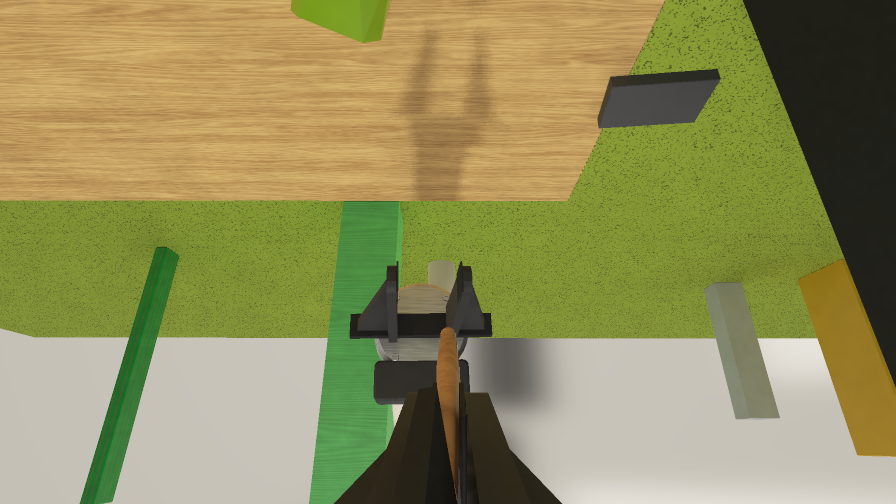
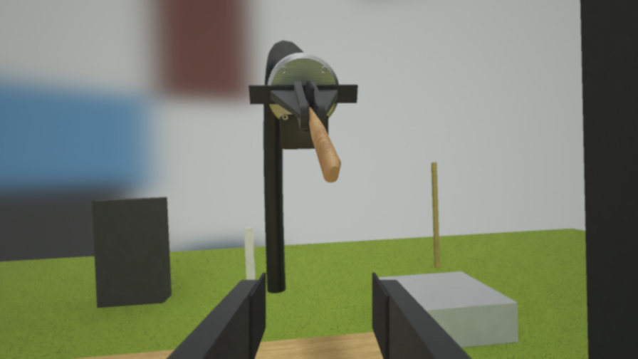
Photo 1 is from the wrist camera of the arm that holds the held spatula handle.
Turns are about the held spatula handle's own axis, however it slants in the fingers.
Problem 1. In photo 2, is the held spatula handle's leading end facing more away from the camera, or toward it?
Toward
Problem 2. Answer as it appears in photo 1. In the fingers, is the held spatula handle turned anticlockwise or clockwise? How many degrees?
Anticlockwise, 10°
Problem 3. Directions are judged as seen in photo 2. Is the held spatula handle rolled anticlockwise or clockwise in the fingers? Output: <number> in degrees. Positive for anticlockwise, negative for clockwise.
-10
